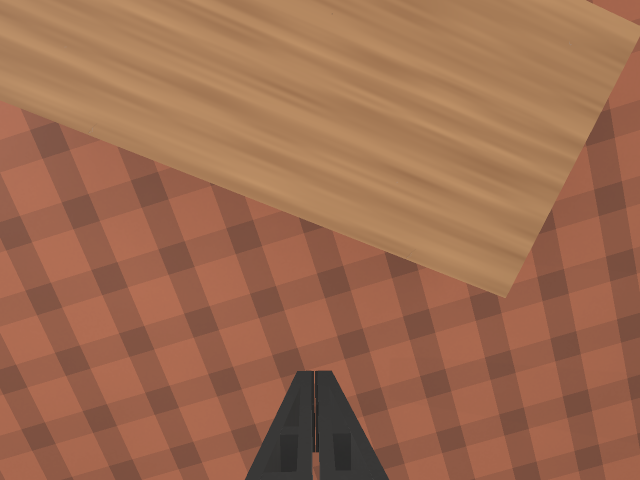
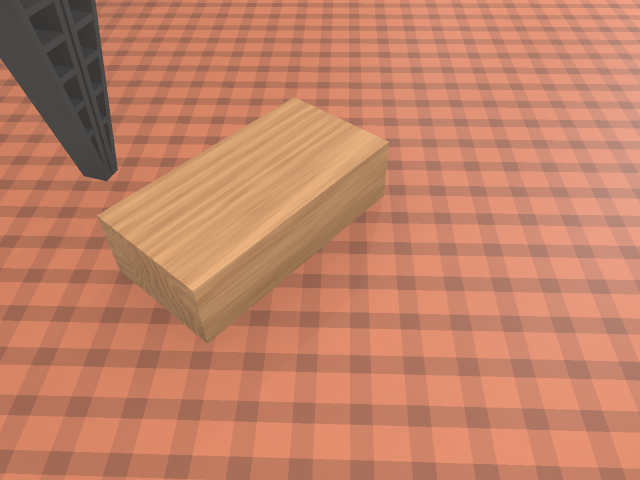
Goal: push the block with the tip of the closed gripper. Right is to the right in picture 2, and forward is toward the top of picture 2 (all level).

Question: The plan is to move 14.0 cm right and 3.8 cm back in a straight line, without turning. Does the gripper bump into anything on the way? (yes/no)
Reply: yes
